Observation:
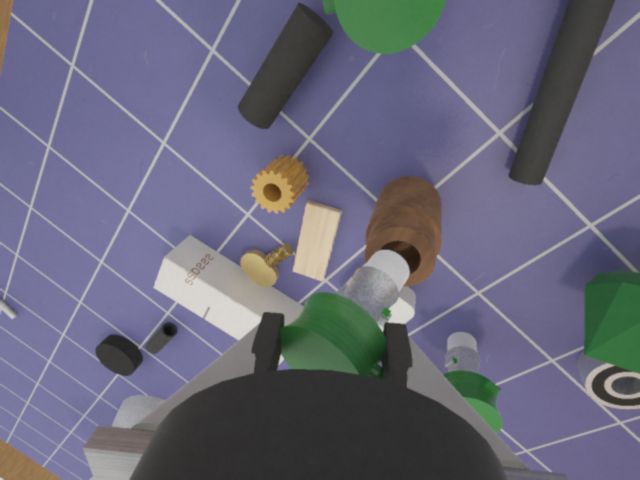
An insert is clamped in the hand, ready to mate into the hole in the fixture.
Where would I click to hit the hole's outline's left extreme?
(378, 254)
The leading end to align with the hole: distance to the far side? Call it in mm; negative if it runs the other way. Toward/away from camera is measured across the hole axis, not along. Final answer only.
-2.0
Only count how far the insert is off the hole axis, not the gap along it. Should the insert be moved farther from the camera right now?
No
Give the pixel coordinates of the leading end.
(390, 266)
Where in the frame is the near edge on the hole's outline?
(402, 241)
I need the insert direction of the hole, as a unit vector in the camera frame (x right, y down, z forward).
[0.27, -0.49, 0.83]
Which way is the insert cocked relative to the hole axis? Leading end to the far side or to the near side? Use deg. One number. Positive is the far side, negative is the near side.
-9
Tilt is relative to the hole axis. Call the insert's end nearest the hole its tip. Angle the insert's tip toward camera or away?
away
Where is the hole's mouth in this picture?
(399, 258)
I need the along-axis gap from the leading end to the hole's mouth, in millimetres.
3.0
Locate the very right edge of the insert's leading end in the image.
(408, 273)
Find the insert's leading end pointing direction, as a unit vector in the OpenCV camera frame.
[0.55, -0.53, 0.64]
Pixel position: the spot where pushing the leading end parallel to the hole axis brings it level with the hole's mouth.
(391, 261)
